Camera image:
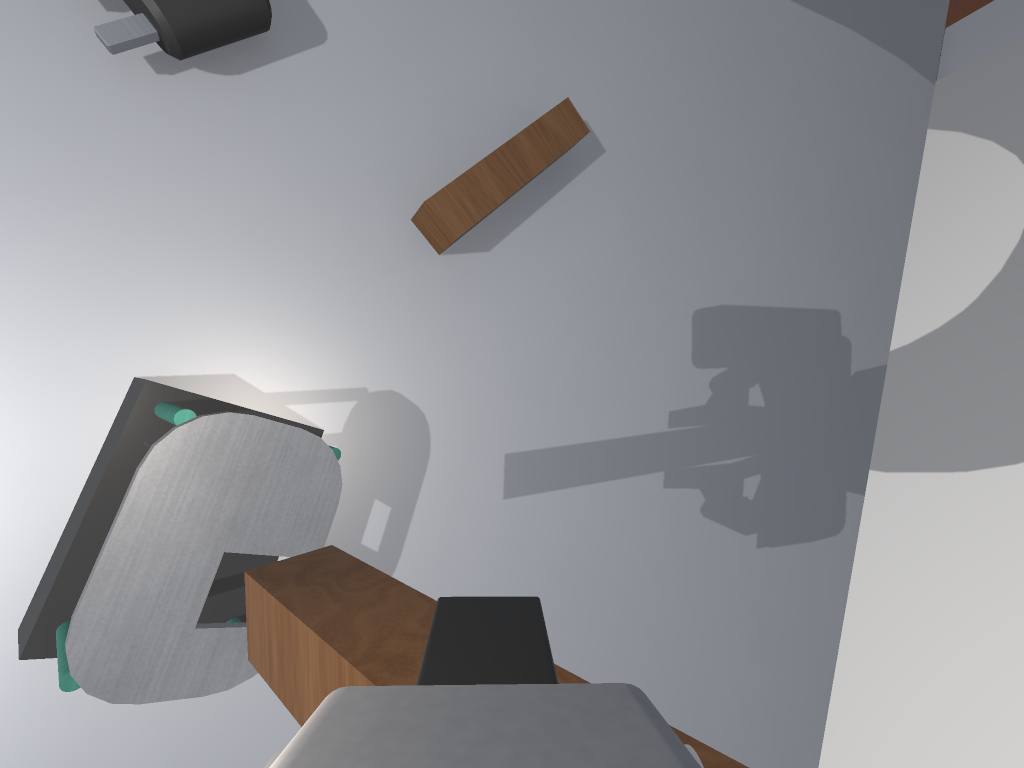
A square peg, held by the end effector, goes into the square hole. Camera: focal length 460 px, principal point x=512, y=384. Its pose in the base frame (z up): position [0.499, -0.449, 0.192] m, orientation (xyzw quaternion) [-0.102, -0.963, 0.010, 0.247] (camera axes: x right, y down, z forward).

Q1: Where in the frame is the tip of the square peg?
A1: x=292, y=598

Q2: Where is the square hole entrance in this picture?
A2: x=248, y=590

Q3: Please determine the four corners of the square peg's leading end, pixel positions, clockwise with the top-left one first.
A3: x=244, y=571, x=331, y=544, x=334, y=622, x=248, y=659

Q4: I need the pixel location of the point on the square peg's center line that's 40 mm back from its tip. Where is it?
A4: x=389, y=677

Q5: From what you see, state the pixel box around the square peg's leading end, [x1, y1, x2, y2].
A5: [244, 544, 334, 659]

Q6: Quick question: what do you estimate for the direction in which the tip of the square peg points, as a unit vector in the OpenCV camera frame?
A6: [-0.73, 0.00, 0.69]

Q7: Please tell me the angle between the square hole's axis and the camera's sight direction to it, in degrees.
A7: 28 deg

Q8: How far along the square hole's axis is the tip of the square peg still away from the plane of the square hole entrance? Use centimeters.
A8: 3.73 cm

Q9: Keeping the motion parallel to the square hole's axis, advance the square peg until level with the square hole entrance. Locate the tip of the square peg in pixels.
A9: x=241, y=550

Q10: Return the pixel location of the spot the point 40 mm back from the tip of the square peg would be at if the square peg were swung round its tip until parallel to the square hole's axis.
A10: x=386, y=687

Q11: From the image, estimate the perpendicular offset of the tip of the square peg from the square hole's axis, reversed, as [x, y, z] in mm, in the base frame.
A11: [0.8, 11.9, -1.8]

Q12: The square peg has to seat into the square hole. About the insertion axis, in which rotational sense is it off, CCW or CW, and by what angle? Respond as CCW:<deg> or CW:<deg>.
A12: CCW:22

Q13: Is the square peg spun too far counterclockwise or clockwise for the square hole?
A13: Counterclockwise

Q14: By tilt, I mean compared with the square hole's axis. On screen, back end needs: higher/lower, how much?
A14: Lower, 2°

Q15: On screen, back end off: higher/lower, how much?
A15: Higher, 2°

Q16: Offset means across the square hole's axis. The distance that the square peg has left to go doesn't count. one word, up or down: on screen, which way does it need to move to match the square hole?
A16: down

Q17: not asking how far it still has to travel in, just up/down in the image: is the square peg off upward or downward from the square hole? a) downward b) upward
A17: b

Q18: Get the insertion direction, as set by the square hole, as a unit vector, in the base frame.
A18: [0.27, -0.16, -0.95]

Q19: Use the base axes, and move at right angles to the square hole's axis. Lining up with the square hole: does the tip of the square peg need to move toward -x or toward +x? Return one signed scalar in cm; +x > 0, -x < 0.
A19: 0.08

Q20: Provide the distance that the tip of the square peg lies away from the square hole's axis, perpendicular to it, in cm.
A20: 1.21 cm
